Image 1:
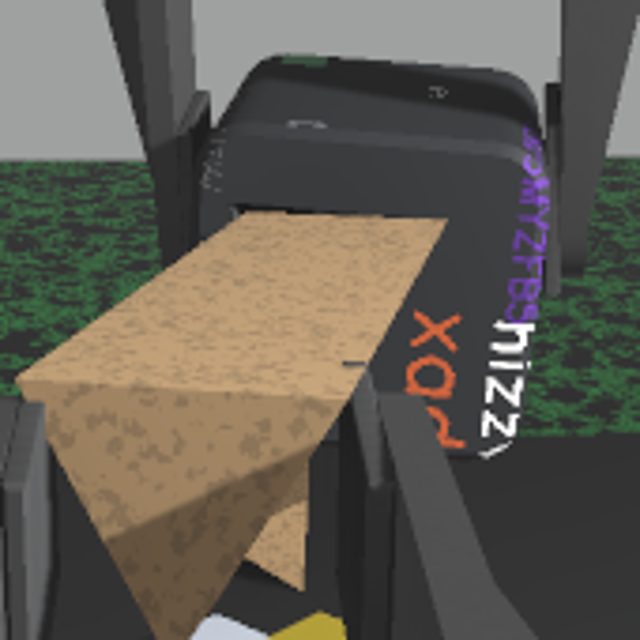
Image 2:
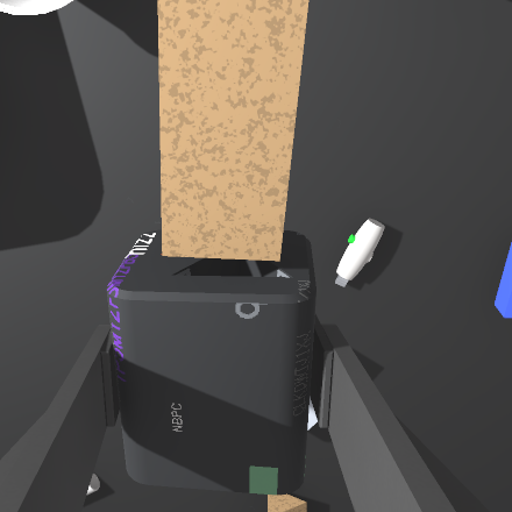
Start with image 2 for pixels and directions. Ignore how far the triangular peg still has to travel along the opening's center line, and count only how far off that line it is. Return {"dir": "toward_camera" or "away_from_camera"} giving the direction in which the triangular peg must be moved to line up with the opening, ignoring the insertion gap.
{"dir": "away_from_camera"}

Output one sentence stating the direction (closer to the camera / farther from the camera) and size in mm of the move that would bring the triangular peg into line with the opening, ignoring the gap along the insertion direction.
Move it 1.1 mm farther from the camera.

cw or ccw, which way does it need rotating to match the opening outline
cw

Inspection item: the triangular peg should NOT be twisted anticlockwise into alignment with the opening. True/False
True

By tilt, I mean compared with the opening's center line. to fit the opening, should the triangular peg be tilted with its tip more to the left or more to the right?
right

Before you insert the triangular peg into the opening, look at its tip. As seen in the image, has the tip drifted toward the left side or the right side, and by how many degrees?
The left side, 3 degrees

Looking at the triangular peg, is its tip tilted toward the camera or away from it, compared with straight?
away

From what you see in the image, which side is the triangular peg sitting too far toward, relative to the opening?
The left

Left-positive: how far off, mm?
3.1 mm

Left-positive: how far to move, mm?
-3.1 mm
